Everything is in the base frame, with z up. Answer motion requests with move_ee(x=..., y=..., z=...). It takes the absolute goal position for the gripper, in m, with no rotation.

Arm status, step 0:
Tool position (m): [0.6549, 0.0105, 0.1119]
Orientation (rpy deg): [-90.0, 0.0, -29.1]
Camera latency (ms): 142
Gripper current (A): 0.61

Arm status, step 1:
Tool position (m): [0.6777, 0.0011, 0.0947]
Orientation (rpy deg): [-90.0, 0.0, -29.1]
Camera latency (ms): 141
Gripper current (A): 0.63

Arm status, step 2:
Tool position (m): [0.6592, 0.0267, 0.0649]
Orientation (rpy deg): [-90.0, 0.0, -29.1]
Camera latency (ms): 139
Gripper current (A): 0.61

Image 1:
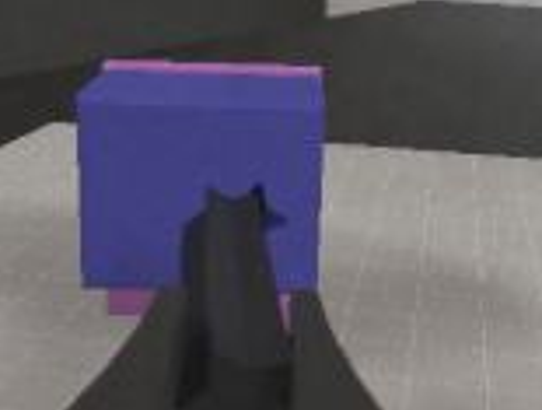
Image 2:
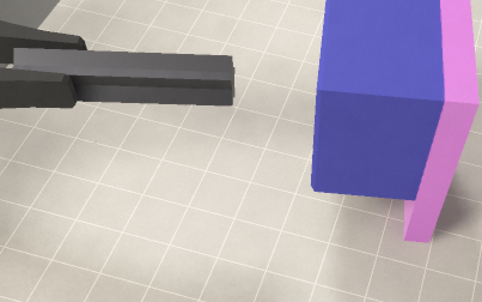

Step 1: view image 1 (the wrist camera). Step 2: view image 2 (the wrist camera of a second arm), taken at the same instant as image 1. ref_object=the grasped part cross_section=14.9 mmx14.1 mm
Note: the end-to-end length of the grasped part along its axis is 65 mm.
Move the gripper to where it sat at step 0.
move_ee(x=0.6549, y=0.0105, z=0.1119)

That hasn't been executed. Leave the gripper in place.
move_ee(x=0.6592, y=0.0267, z=0.0649)

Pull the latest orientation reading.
[-90.0, 0.0, -29.1]
